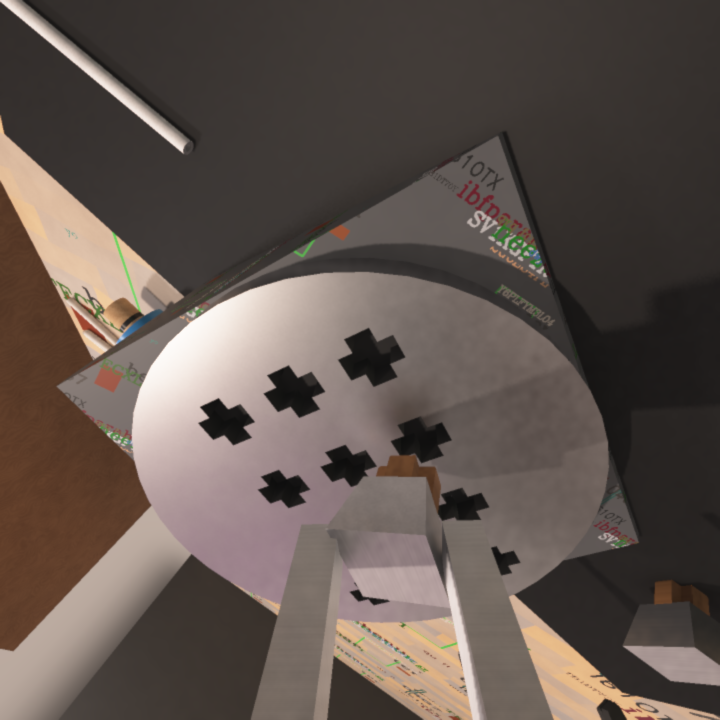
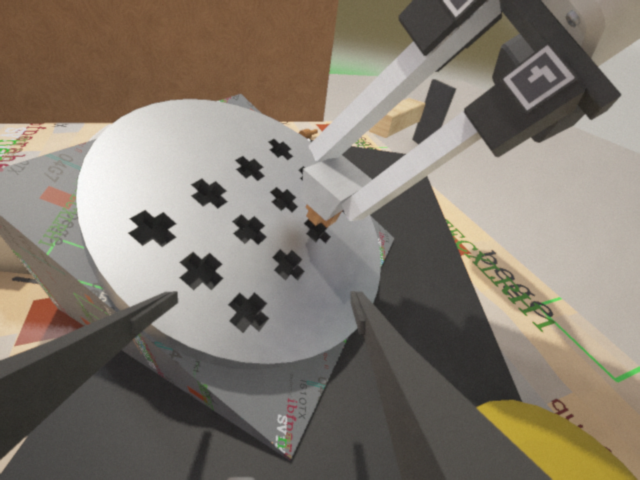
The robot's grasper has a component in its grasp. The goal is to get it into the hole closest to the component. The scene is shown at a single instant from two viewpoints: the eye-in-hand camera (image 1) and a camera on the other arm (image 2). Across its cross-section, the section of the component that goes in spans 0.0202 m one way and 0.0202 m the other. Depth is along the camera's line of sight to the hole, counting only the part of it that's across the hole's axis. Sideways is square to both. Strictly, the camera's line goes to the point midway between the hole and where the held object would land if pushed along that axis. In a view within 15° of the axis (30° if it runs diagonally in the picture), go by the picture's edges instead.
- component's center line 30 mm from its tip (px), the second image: (338, 180)
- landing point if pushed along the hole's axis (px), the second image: (310, 225)
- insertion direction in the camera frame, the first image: [0.08, -0.49, 0.87]

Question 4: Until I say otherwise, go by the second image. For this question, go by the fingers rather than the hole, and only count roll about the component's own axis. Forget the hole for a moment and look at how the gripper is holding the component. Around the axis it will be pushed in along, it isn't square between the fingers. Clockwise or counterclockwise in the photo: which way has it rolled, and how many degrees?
counterclockwise, 13 degrees

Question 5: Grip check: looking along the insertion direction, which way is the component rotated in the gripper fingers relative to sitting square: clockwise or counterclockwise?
Counterclockwise
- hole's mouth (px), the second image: (317, 230)
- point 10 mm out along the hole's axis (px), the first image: (422, 459)
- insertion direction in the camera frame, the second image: [-0.52, 0.49, 0.70]
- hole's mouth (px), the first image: (420, 440)
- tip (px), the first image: (409, 474)

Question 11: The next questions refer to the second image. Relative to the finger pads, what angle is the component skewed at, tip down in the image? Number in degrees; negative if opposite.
14

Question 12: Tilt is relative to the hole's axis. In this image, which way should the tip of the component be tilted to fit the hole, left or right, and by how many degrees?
Left, 12 degrees
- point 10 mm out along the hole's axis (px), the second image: (325, 222)
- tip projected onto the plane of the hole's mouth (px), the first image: (408, 448)
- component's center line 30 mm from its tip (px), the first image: (392, 557)
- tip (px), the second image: (320, 215)

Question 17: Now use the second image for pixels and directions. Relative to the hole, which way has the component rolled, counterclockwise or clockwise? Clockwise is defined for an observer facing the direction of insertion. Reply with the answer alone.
clockwise

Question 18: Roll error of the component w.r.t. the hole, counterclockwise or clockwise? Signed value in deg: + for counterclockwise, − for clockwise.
-12

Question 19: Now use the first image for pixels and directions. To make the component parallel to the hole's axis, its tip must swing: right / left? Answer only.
left

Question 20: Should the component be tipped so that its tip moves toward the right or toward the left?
Its tip should move toward the left.
